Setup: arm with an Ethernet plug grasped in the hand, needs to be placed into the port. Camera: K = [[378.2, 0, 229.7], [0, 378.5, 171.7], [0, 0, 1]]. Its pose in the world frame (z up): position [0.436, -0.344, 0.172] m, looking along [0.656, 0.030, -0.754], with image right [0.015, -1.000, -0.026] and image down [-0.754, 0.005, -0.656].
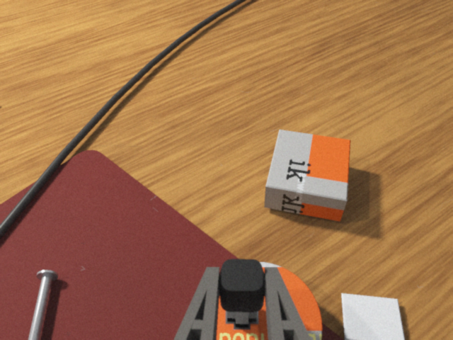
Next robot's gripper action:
It's lined up and straight, so push it straight in.
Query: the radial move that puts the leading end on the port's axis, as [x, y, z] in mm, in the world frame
[-0.2, 0.0, 0.0]
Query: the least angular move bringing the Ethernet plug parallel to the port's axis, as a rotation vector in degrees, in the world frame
[0, 0, 0]
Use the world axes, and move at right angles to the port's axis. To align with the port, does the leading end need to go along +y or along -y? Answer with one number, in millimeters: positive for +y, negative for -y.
0.0
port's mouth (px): (241, 313)
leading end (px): (241, 310)
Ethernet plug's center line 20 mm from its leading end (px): (241, 289)
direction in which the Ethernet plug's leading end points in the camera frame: [0.02, 0.66, 0.75]
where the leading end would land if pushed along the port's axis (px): (241, 313)
